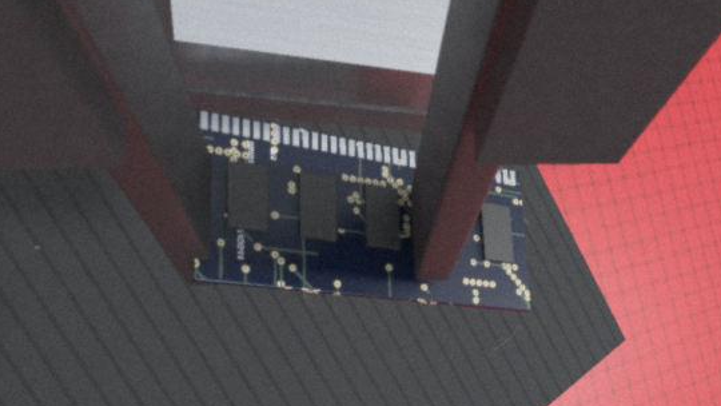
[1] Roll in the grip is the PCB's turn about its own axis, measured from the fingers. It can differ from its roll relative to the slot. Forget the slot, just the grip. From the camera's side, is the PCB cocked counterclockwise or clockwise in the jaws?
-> clockwise
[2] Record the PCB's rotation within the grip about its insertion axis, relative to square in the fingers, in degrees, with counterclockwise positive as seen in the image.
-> -22°
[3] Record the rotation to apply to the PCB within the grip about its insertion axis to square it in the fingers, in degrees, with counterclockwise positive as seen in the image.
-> +22°
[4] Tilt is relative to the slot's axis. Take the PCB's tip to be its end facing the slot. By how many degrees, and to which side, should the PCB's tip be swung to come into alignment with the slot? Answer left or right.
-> 4 degrees, left
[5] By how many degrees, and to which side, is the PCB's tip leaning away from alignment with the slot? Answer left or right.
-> 4 degrees, right
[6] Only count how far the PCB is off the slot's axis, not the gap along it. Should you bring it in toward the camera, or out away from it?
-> Out away from it
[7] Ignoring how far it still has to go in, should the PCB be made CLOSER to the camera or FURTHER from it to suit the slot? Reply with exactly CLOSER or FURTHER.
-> FURTHER
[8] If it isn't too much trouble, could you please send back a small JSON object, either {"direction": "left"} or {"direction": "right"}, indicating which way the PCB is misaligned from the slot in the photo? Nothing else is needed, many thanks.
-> {"direction": "right"}
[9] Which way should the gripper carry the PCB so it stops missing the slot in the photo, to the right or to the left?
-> It should carry it to the left.
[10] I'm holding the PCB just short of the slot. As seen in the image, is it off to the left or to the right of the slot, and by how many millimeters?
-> To the right, 2 mm
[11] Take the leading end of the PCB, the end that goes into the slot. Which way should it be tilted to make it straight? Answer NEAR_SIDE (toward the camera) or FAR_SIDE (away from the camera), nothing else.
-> NEAR_SIDE
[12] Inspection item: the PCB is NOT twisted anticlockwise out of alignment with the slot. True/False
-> False
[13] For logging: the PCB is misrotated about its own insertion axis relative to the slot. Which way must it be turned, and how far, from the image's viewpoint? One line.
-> clockwise 2 degrees
